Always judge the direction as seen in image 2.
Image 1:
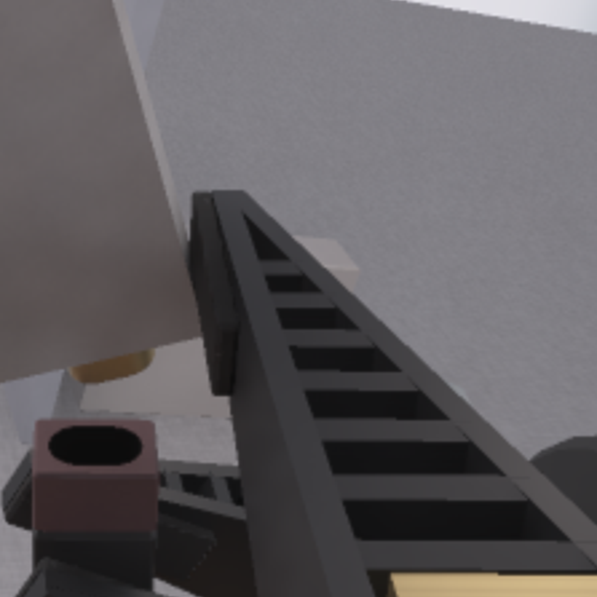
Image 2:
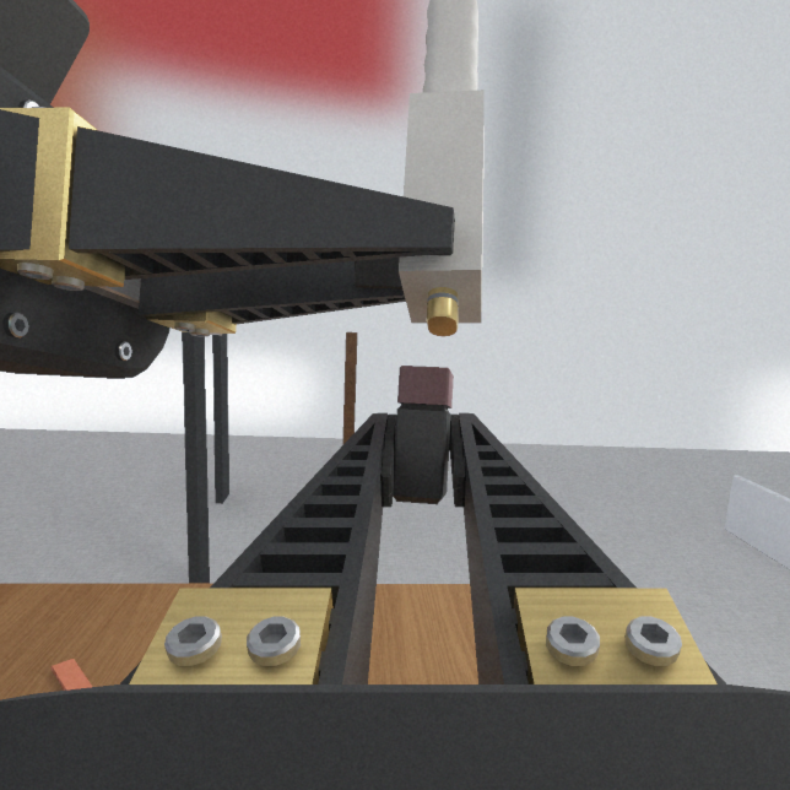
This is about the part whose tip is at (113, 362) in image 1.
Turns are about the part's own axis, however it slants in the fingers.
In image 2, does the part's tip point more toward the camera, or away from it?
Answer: Toward
